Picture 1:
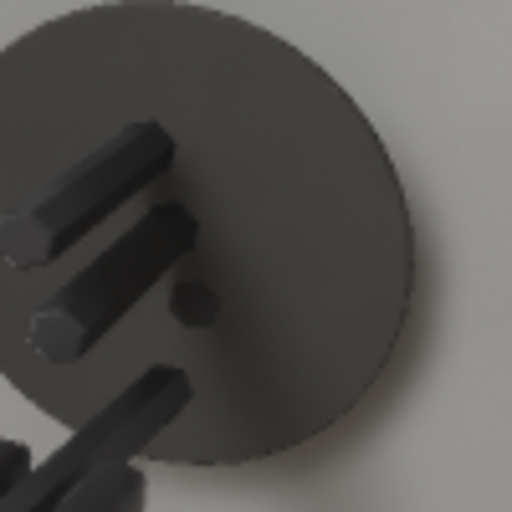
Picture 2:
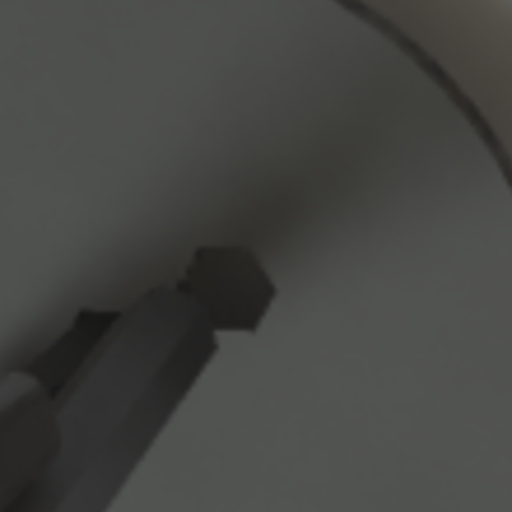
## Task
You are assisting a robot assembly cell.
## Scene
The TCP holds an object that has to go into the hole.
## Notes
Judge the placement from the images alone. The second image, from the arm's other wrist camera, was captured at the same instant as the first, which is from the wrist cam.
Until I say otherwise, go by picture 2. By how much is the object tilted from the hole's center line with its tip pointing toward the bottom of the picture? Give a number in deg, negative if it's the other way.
-5
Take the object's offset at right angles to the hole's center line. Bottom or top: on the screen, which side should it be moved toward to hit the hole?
bottom
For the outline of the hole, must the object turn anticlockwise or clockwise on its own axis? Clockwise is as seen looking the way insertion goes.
anticlockwise
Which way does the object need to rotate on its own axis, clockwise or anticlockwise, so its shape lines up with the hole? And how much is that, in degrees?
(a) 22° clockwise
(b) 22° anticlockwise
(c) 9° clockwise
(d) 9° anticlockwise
b
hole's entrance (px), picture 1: (194, 304)
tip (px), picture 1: (169, 387)
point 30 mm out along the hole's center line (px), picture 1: (119, 390)
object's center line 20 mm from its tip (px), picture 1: (98, 451)
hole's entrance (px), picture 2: (227, 289)
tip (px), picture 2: (172, 327)
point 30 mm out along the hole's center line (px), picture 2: (101, 420)
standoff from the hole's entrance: 20.9 mm
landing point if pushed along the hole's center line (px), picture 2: (253, 245)
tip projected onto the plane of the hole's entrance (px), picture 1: (216, 328)
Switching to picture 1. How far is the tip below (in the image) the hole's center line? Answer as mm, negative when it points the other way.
+3.2
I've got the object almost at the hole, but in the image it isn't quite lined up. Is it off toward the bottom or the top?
bottom
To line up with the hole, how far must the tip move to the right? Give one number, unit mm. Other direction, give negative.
-2.4
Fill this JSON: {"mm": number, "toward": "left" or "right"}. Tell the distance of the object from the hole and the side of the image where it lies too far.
{"mm": 2.4, "toward": "right"}
